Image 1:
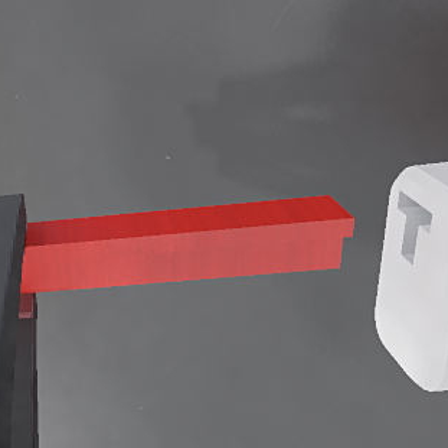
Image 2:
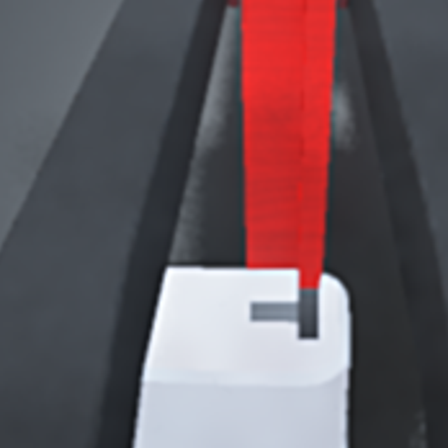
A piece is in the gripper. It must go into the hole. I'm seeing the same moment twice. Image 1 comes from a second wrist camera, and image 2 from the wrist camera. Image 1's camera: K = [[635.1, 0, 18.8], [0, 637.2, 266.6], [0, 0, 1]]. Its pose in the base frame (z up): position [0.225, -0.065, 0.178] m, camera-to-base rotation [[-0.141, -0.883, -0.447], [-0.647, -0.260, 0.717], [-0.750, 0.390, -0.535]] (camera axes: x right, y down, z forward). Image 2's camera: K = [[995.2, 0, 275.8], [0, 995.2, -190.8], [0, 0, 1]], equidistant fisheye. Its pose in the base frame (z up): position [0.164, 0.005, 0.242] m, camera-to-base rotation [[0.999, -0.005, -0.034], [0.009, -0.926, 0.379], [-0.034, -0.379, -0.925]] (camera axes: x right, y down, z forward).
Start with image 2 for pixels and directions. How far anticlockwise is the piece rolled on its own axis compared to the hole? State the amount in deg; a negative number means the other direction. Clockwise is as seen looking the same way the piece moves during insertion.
+1
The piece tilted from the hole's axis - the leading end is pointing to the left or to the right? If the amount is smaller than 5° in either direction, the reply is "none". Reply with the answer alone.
none
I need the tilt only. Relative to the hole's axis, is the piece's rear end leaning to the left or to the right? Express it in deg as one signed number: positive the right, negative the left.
+1
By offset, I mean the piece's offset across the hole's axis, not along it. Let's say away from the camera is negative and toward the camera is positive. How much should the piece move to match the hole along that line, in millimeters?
+2 mm
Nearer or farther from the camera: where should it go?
nearer
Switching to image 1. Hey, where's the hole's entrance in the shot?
(410, 231)
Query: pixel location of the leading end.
(338, 235)
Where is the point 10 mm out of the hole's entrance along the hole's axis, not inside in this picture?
(362, 236)
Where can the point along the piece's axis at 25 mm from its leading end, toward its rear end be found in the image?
(222, 244)
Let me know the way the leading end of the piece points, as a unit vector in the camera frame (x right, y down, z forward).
[0.99, -0.08, -0.09]
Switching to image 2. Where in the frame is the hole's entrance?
(284, 311)
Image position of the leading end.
(284, 260)
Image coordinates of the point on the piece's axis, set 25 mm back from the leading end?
(285, 170)
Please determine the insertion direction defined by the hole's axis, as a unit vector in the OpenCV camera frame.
[0.02, 0.91, 0.41]
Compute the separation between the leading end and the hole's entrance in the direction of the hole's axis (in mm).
14
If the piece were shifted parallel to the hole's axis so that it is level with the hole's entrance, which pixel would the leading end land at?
(285, 305)
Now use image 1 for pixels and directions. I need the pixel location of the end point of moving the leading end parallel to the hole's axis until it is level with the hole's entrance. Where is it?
(407, 227)
